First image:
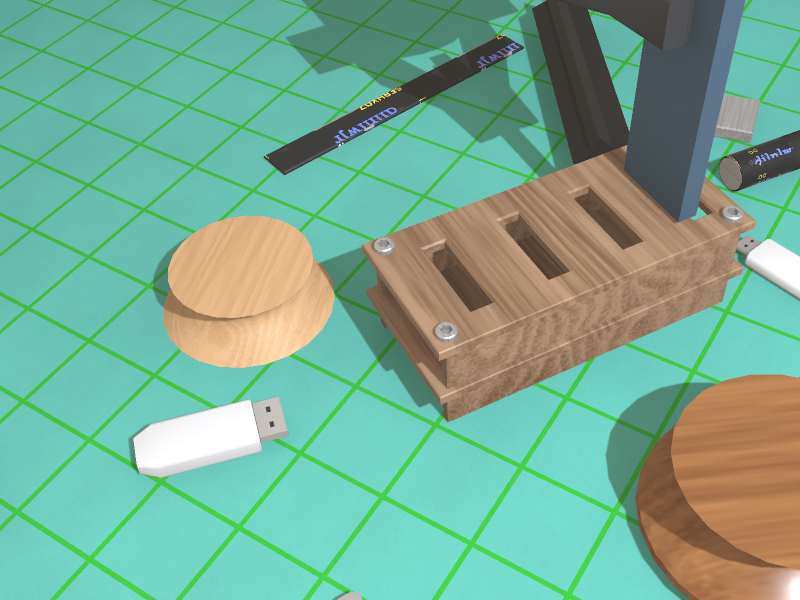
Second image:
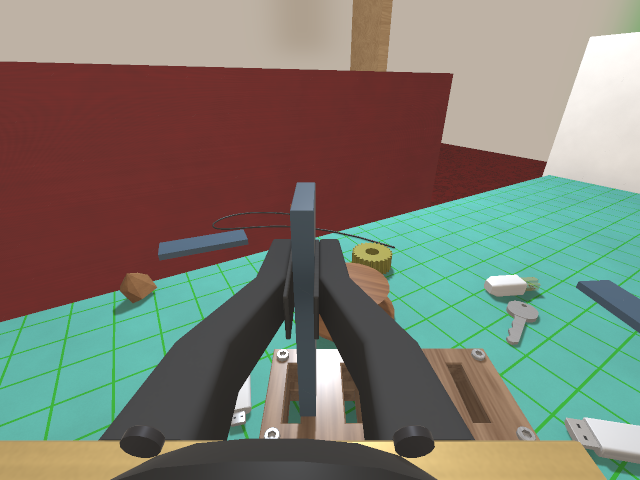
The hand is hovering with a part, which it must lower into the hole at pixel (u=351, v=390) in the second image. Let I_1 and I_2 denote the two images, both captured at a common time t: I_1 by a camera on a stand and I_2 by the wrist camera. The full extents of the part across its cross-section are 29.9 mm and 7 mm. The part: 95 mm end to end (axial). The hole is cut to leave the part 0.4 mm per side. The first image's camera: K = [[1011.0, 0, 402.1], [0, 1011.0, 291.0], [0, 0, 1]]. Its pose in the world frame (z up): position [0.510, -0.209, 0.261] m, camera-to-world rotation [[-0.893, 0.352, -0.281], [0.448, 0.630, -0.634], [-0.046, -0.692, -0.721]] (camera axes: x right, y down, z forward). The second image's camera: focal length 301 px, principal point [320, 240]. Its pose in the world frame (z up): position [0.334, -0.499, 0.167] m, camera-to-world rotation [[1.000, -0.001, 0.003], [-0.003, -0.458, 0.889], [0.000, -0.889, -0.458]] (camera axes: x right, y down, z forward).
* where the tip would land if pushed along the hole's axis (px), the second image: [309, 388]
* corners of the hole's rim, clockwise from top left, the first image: [569, 192], [588, 185], [643, 239], [623, 247]
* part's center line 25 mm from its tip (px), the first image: [670, 131]
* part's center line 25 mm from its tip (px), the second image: [308, 347]
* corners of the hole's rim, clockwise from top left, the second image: [341, 363], [356, 363], [364, 422], [346, 422]
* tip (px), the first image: [658, 192]
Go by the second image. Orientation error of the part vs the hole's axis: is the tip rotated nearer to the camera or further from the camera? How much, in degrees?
1° nearer
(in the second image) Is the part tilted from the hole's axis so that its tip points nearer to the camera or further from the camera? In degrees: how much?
1° nearer
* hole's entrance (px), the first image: [605, 215]
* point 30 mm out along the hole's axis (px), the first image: [615, 141]
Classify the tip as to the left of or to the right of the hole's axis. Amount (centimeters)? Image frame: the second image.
2.03 cm left
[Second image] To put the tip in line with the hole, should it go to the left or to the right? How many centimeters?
2.03 cm right
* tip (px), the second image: [309, 386]
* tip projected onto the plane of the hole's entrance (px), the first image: [658, 196]
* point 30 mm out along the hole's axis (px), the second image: [355, 344]
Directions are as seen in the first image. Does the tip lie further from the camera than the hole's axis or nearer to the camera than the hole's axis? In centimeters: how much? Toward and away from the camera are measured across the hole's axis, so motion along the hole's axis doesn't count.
1.28 cm further
